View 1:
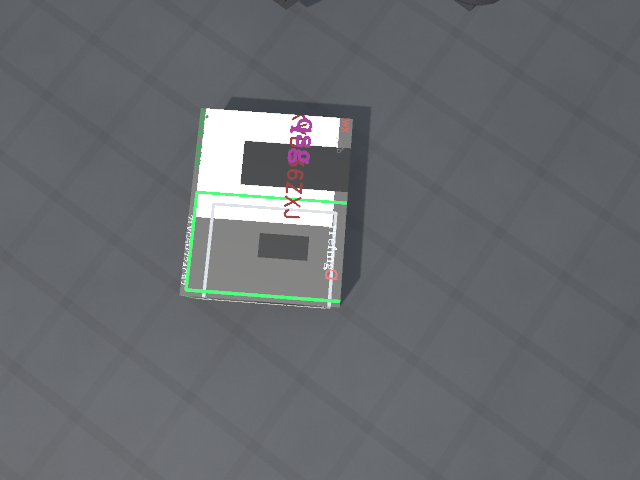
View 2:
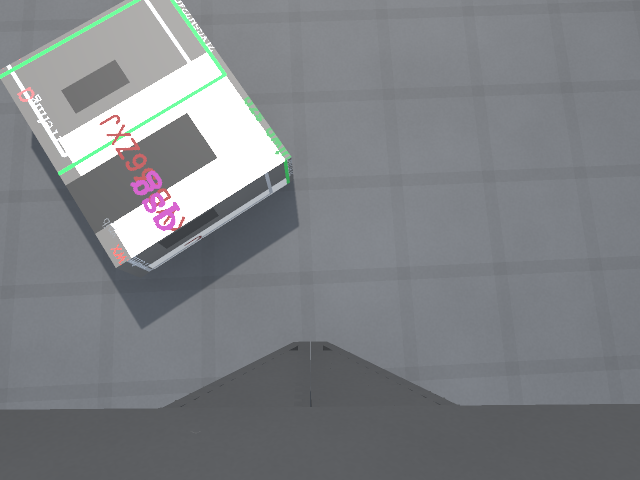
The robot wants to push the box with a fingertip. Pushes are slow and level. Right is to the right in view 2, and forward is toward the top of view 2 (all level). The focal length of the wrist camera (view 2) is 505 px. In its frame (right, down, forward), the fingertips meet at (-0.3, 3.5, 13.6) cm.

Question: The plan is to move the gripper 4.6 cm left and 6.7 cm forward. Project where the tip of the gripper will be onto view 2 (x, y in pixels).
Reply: (156, 133)

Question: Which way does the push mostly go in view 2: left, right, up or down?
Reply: up

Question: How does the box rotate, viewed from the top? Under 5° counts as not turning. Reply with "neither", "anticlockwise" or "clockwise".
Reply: neither

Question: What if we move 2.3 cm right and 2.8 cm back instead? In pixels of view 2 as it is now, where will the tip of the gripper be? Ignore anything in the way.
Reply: (399, 478)
